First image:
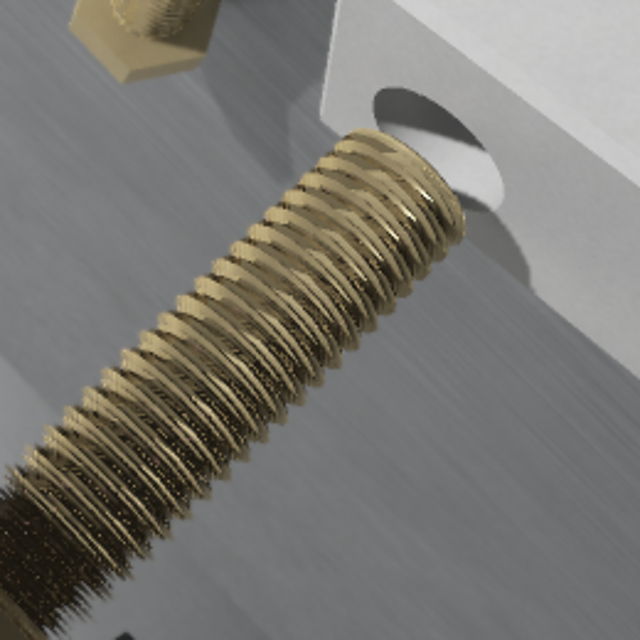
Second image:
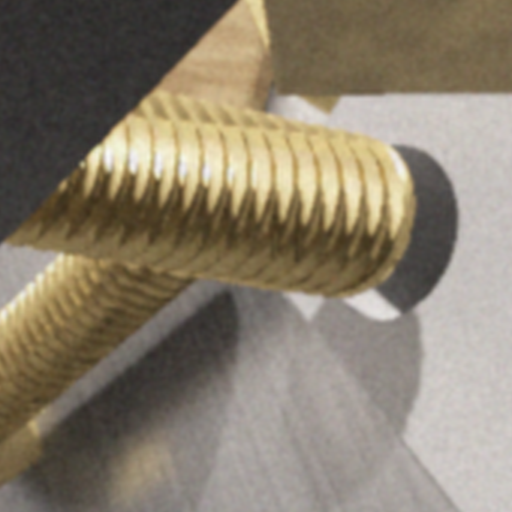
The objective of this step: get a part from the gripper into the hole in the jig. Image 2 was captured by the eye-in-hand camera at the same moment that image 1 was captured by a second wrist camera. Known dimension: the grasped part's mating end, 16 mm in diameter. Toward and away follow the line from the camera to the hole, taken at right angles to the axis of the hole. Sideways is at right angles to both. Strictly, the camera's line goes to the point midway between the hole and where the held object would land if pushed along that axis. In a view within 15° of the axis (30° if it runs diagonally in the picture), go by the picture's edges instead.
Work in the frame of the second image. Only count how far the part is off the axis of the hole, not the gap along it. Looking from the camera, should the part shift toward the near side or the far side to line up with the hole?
Far side
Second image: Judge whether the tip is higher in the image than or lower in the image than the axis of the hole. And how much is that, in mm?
higher, 1 mm
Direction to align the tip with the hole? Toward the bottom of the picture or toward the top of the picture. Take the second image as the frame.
down
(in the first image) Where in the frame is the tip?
[406, 183]
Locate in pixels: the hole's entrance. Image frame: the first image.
[436, 150]
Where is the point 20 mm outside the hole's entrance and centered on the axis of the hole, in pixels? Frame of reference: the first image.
[303, 282]
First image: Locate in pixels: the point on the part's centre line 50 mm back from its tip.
[46, 543]
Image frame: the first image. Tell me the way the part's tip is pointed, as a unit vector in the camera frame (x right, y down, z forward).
[0.71, -0.66, 0.25]
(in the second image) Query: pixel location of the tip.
[352, 218]
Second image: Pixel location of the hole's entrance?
[386, 231]
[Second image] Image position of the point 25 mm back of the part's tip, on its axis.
[133, 177]
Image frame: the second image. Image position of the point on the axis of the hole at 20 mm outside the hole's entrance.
[218, 200]
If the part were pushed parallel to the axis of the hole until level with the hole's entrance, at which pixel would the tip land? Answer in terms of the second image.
[395, 226]
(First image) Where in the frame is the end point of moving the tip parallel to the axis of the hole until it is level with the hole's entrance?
[441, 149]
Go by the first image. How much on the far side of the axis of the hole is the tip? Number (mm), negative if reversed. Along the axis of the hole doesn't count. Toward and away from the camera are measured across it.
-1
